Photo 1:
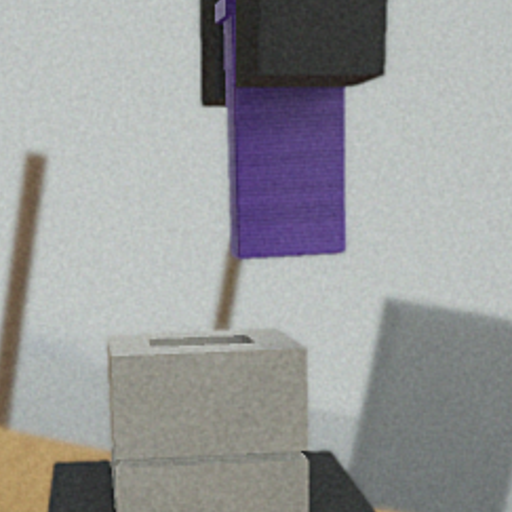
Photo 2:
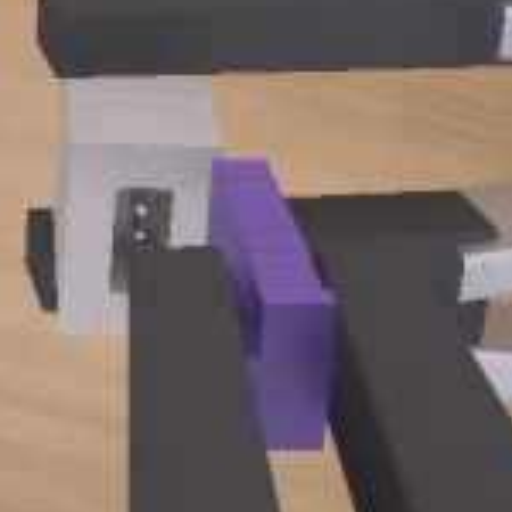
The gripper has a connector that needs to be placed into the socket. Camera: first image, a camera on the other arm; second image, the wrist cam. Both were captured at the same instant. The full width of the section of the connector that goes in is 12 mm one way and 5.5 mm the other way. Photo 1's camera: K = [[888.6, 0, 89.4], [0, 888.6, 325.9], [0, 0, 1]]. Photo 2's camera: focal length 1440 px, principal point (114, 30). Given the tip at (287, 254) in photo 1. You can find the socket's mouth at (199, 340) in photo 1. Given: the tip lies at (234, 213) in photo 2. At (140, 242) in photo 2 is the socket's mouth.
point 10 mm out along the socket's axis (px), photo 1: (198, 259)
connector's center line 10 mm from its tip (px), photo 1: (285, 164)
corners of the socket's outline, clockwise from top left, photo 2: (116, 187), (174, 189), (164, 295), (108, 294)
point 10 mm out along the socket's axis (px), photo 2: (148, 290)
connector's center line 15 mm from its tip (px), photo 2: (264, 294)
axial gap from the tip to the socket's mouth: 10.7 mm
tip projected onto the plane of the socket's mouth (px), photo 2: (220, 167)
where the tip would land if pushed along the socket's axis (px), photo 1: (287, 348)
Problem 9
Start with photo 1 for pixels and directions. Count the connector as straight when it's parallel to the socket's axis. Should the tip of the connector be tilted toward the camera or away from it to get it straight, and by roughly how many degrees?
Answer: Toward the camera, 1.9°
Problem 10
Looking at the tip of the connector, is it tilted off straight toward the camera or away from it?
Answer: Away
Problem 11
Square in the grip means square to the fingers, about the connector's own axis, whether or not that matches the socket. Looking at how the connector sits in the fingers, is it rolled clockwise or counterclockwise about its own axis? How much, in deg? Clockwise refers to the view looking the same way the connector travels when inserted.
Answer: 4.7° clockwise
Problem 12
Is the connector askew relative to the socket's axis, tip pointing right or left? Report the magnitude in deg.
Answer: 0.7° right
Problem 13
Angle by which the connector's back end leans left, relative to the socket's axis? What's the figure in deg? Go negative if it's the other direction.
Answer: 0.7
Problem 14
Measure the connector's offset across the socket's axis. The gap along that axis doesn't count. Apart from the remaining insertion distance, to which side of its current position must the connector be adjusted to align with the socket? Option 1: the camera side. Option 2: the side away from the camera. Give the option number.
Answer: 2
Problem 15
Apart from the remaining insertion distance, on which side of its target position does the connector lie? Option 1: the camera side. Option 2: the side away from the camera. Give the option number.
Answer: 1
